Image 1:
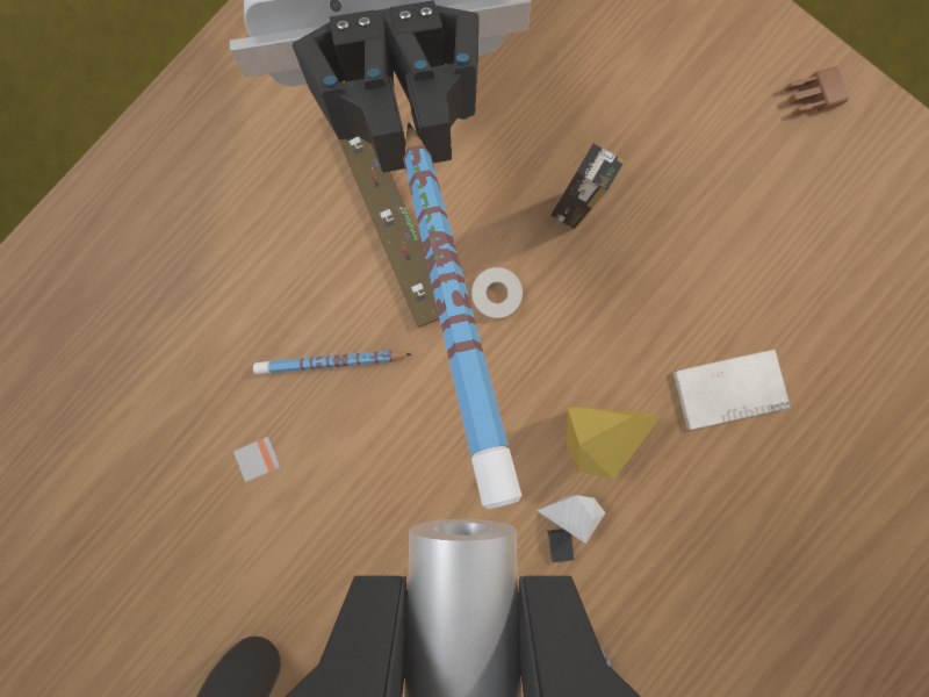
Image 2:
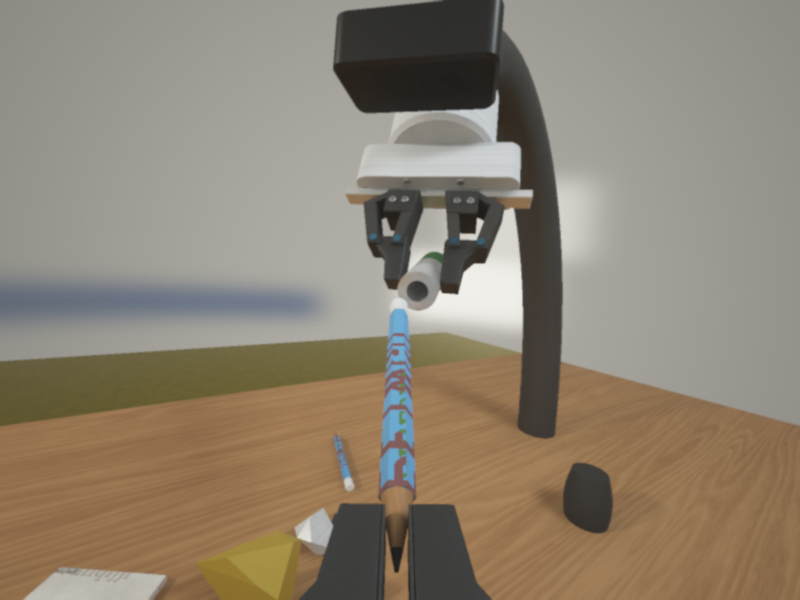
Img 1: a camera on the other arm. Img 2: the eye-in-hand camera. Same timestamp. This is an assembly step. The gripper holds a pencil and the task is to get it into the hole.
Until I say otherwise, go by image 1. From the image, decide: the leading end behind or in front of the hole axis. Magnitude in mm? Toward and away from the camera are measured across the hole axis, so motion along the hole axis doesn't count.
behind, 8.1 mm
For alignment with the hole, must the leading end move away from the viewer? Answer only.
no
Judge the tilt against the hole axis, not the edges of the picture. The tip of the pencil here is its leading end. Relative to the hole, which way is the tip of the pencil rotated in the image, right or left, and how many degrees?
Right, 13.3 degrees
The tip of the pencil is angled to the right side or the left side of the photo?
It is angled to the right side.
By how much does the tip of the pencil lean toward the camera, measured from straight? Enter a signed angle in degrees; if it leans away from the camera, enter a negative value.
6.8°
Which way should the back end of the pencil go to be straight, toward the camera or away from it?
Toward the camera, by 6.8°.
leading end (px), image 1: [503, 505]
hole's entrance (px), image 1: [462, 528]
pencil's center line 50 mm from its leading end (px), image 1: [456, 314]
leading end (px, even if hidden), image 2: [398, 305]
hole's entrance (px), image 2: [417, 291]
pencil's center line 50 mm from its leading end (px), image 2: [398, 357]
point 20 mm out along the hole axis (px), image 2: [410, 302]
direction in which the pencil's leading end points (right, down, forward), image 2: [0.00, -0.38, 0.92]
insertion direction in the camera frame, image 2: [0.23, -0.25, 0.94]
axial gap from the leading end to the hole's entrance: 3.5 mm
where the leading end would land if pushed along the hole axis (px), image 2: [400, 303]
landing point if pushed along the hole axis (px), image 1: [503, 521]
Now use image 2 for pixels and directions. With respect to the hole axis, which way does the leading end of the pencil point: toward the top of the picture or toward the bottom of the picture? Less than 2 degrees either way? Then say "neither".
up
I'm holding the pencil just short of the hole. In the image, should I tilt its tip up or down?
Down
